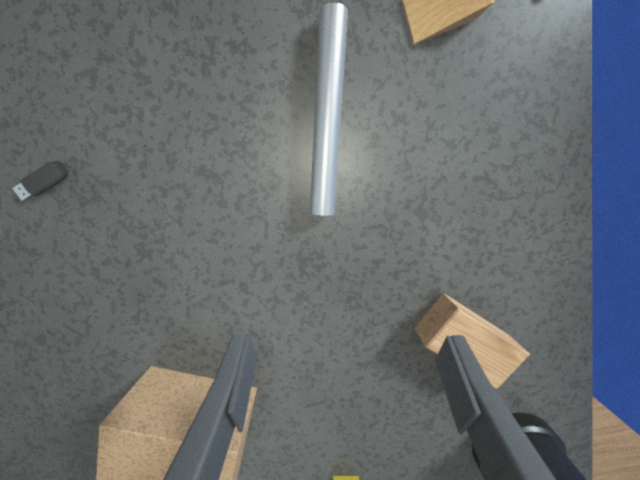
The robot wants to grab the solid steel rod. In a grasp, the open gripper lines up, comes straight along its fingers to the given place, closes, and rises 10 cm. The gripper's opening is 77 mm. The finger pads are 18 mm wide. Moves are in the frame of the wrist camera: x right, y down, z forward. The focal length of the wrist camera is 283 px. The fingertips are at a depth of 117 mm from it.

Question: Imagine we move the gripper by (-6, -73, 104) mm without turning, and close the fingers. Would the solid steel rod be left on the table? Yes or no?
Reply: Yes

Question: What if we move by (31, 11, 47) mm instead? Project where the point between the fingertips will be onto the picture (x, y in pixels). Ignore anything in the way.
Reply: (391, 335)

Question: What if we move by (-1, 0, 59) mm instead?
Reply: (336, 311)

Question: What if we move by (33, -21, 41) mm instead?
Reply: (398, 282)

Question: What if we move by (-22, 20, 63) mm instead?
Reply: (302, 341)
